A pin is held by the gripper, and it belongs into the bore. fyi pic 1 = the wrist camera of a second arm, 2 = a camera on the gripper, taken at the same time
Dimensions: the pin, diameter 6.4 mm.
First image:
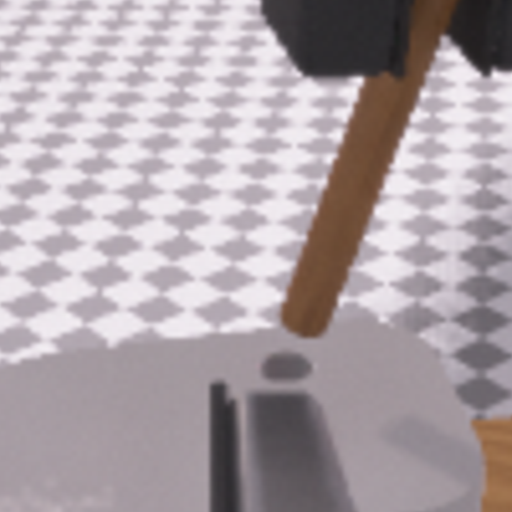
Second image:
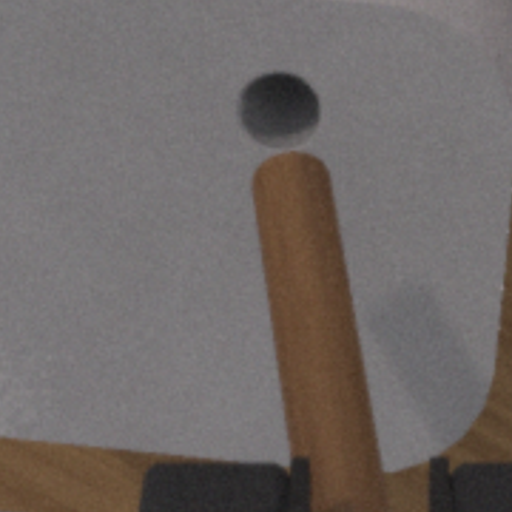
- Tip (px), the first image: (303, 319)
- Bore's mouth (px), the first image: (285, 366)
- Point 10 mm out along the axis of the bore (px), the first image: (283, 298)
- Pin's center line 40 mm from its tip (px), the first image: (402, 58)
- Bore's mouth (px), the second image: (279, 112)
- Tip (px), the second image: (291, 182)
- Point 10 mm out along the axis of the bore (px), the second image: (264, 157)
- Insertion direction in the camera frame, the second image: [0.09, -0.45, 0.89]
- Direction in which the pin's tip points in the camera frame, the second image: [-0.13, -0.70, 0.71]
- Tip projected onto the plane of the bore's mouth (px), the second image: (302, 144)
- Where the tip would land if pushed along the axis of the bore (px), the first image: (305, 375)

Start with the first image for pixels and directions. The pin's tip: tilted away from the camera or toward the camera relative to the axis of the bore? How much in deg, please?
Away, 15 degrees

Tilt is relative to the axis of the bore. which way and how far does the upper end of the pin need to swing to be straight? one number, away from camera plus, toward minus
+15°

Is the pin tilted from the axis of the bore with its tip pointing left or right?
Left

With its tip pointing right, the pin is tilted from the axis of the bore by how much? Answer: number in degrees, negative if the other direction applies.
-16

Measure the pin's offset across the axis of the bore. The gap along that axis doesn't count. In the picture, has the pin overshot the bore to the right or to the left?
It has overshot to the right.

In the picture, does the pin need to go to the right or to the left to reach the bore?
It needs to go to the left.

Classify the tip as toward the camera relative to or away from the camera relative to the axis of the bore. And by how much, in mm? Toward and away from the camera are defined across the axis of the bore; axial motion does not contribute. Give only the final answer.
Toward, 2.2 mm

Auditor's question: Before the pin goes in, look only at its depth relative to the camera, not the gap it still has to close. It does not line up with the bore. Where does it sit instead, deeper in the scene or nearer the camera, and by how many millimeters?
Nearer the camera, 2.2 mm
